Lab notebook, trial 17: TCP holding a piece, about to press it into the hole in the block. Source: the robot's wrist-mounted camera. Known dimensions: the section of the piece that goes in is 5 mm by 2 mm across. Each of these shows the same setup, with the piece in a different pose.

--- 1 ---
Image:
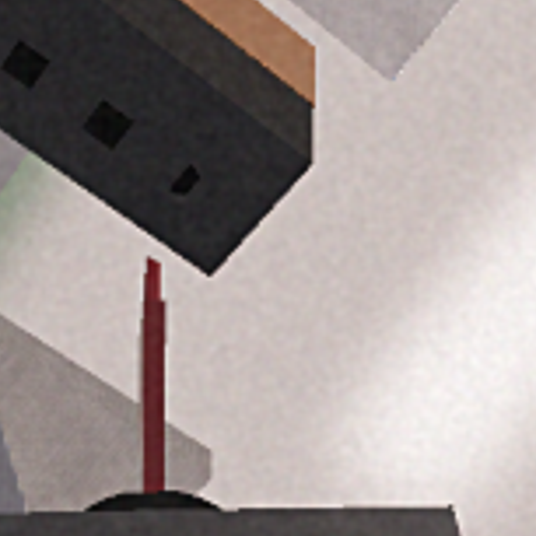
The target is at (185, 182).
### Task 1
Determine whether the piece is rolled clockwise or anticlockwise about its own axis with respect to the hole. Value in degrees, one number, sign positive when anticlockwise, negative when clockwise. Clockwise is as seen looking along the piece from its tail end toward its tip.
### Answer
31
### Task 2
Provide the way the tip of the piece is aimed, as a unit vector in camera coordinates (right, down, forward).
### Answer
[0.00, -0.67, 0.75]

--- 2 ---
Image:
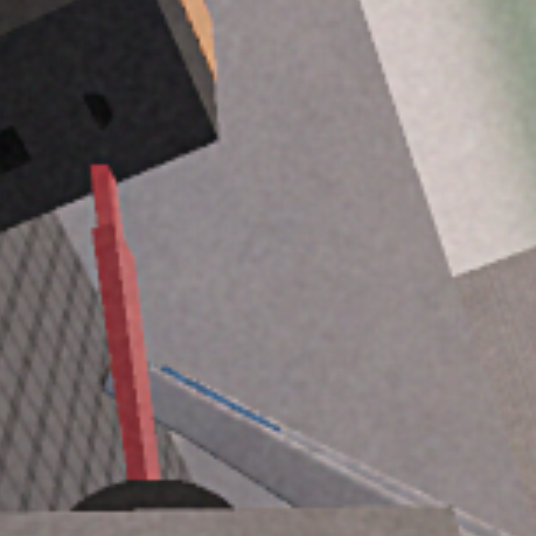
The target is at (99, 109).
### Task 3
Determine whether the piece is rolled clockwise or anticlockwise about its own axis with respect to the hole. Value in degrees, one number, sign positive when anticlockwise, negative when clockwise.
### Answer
-3
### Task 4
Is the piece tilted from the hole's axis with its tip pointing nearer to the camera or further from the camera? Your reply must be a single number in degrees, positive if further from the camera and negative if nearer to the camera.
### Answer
-14
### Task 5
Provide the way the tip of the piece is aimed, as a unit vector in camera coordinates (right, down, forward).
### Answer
[-0.11, -0.82, 0.56]

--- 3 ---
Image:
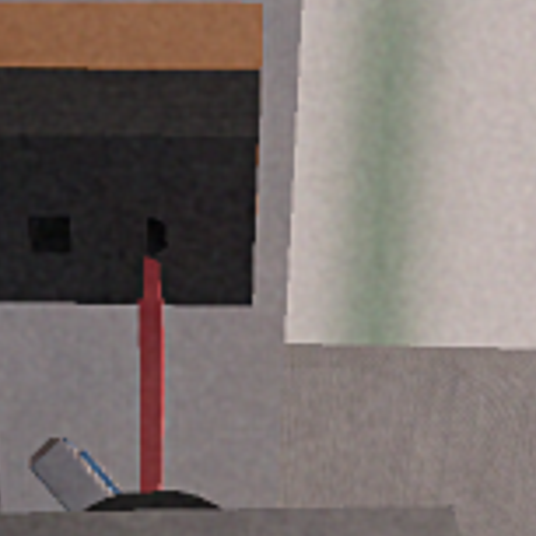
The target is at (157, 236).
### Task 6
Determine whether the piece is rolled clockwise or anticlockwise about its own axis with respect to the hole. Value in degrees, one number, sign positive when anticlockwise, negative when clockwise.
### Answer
2
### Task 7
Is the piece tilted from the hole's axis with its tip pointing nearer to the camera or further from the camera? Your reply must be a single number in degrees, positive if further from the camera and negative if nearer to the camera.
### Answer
1
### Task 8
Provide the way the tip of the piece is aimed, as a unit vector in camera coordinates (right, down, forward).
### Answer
[0.00, -0.67, 0.75]

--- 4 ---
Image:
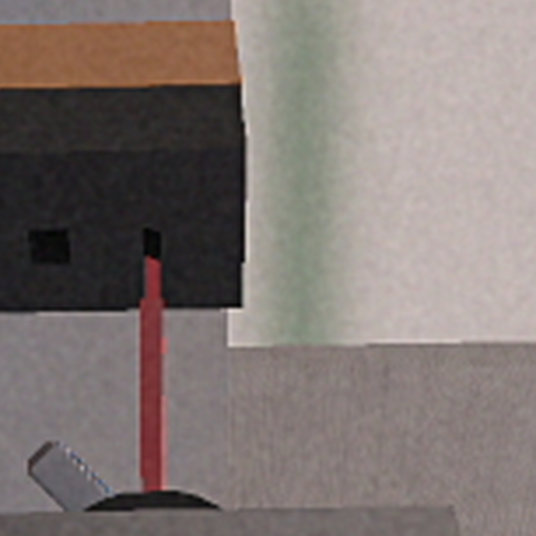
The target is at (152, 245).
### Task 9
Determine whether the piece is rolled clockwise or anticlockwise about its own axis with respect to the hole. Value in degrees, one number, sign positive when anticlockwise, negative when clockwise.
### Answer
0
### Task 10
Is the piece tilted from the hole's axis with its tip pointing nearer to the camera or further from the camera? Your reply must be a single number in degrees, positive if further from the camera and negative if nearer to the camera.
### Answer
0
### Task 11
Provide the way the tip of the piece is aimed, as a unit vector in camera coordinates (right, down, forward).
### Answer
[0.00, -0.67, 0.75]

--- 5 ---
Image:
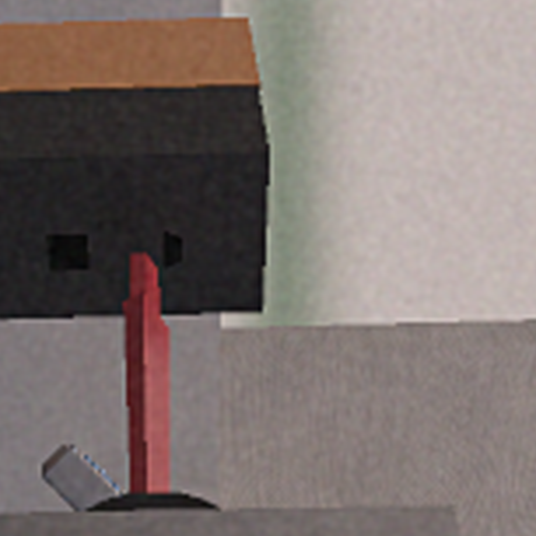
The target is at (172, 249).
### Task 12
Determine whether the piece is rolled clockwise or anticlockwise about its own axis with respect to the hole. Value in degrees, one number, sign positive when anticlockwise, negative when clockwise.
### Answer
30
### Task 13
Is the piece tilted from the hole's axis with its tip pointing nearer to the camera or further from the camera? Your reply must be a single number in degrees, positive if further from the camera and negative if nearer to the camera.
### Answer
0
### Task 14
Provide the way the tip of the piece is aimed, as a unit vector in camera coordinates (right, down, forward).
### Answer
[-0.02, -0.68, 0.74]

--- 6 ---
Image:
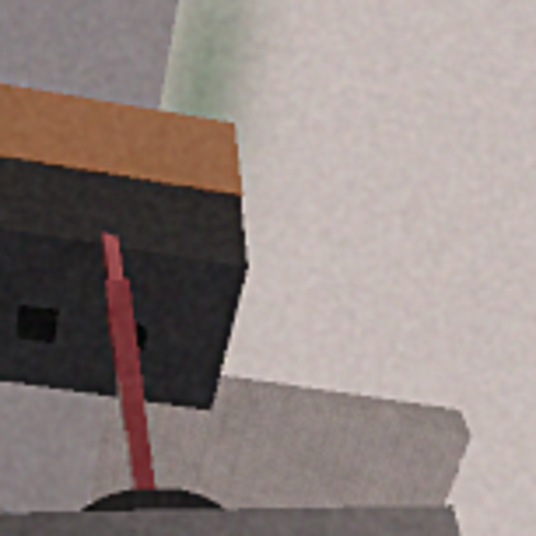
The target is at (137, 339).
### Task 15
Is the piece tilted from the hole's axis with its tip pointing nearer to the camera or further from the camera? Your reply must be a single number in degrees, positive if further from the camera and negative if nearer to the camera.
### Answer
-4
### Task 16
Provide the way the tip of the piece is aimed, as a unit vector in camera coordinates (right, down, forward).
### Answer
[-0.10, -0.71, 0.70]
